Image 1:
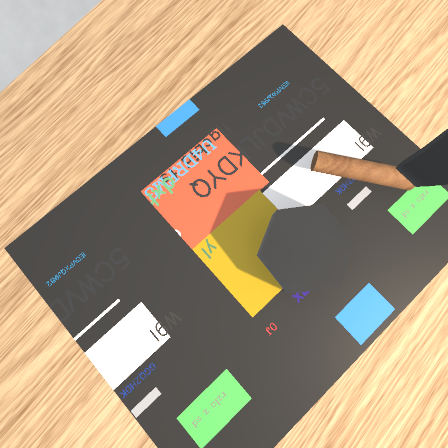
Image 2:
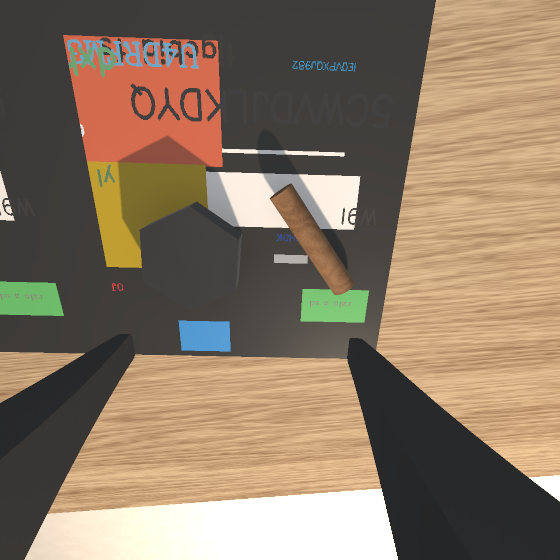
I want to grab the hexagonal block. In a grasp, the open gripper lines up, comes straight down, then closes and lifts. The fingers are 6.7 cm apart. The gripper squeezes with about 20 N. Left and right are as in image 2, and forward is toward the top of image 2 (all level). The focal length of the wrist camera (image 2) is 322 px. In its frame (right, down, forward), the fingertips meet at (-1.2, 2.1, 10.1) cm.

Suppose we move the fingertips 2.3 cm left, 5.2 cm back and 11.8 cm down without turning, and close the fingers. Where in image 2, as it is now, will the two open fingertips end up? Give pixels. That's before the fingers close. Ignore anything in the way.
(181, 312) and (276, 314)

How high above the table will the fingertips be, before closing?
0.9 cm

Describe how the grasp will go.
The fingers miss it, and close on air.

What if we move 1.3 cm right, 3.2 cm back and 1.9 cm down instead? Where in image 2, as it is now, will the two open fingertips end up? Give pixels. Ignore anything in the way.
(200, 384) and (364, 387)

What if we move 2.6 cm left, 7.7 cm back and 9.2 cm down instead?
(171, 364) and (272, 366)
